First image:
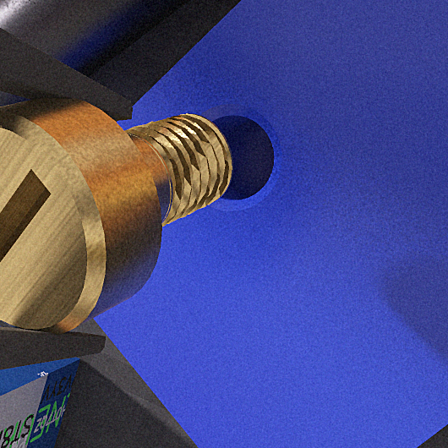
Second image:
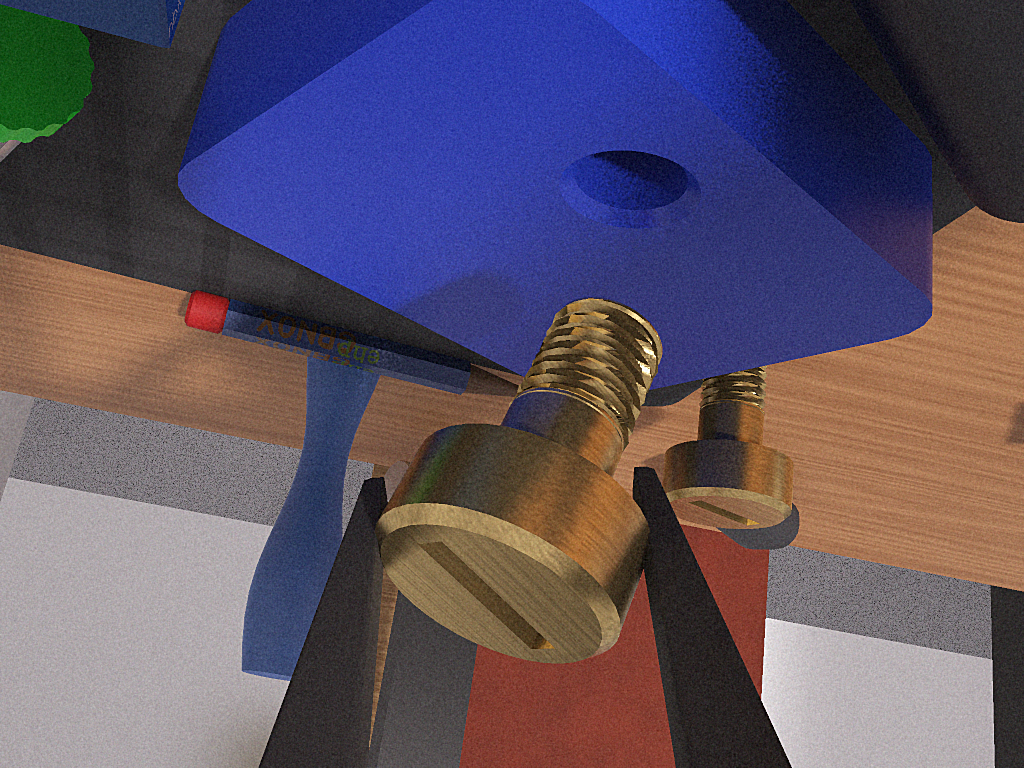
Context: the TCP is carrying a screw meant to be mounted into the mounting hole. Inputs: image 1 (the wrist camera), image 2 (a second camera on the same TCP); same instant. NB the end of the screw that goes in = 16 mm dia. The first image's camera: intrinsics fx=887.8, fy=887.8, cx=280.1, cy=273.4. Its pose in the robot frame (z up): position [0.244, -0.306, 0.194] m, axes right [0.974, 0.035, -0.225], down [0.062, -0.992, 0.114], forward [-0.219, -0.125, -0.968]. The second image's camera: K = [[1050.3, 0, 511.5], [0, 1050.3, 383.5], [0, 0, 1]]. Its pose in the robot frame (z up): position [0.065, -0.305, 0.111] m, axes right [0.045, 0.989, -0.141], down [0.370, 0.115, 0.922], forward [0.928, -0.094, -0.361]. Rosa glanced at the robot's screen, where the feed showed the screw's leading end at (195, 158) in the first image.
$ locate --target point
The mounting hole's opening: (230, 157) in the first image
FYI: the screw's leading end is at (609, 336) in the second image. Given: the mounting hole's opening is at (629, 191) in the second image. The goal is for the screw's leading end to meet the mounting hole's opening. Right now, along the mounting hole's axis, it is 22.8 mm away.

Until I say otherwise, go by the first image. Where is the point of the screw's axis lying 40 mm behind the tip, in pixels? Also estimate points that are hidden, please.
(20, 225)

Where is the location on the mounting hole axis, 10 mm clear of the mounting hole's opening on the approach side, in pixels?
(214, 157)

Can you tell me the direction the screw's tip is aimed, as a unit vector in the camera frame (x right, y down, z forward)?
[0.50, -0.32, 0.81]

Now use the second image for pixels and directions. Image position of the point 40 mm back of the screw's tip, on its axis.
(497, 579)

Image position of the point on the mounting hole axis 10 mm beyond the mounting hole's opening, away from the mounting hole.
(622, 252)

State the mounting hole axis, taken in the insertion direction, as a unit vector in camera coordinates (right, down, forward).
[0.14, -0.92, 0.36]

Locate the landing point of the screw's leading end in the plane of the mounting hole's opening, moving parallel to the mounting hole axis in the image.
(626, 194)

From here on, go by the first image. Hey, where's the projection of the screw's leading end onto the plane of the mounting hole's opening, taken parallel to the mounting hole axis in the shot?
(233, 160)

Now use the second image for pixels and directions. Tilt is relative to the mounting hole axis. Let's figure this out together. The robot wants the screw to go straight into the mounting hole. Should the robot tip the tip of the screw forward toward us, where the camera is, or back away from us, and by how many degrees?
Forward toward us, 17.1 degrees.

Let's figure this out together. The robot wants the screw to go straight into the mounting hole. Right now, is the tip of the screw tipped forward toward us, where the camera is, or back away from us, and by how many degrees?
Back away from us, 17.1 degrees.

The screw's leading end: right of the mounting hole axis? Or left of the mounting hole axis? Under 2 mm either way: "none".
none

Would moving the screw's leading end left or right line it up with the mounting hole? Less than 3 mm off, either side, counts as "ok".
ok

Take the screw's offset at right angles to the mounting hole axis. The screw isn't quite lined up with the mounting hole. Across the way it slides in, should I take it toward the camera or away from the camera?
toward

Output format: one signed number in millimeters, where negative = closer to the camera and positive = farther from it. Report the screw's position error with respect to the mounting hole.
0.7

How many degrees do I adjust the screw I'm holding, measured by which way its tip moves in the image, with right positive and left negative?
-13.7°

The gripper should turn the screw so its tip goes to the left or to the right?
So the tip goes to the left.
